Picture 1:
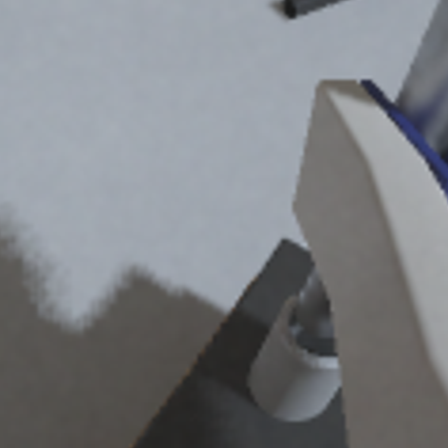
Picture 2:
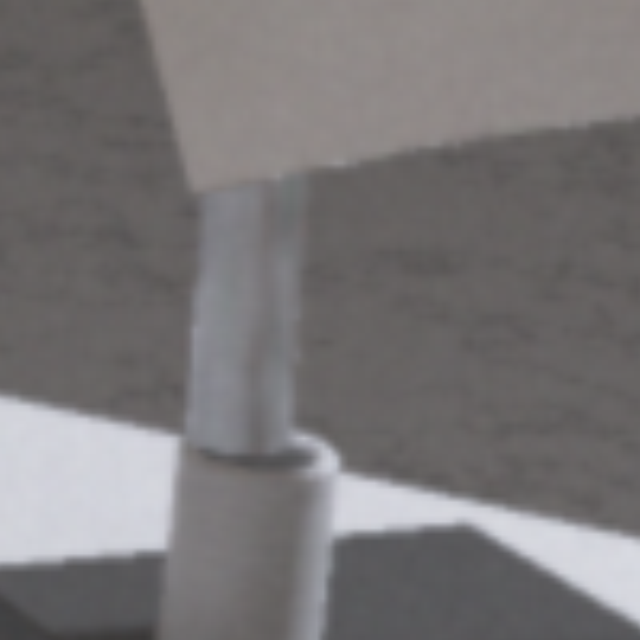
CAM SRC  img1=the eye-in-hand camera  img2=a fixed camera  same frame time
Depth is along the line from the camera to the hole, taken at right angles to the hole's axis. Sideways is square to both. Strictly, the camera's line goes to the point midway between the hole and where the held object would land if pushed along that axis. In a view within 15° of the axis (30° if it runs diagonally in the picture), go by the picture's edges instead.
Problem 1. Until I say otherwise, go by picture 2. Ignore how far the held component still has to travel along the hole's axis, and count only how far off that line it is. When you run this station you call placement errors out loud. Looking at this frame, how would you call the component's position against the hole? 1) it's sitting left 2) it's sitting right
1

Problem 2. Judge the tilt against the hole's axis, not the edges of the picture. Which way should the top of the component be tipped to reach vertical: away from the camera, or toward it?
toward

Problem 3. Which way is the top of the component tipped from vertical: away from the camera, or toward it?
away

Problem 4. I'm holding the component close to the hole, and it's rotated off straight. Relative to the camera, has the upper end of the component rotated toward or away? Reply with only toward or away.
away
